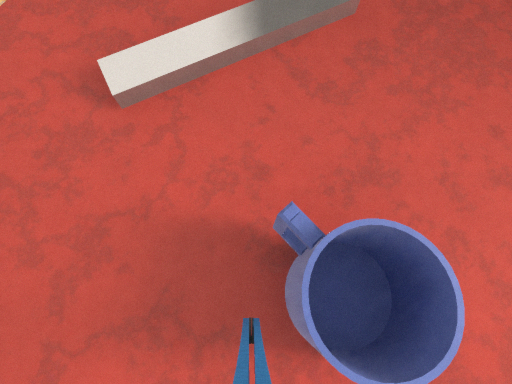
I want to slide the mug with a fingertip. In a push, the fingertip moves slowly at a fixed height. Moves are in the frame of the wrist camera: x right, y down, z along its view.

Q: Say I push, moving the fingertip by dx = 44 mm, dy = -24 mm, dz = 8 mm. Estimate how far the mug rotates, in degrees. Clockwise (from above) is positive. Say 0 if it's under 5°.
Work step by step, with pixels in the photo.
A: The push goes from [251, 320] to [326, 274].
In the photo, it goes mostly right.
The center of mass is at [346, 288]. Projected to the push's height, it's at [358, 288].
The push's line passes above the center of mass.
Pushing right, above the center of mass, turns it clockwise.
Answer: 7
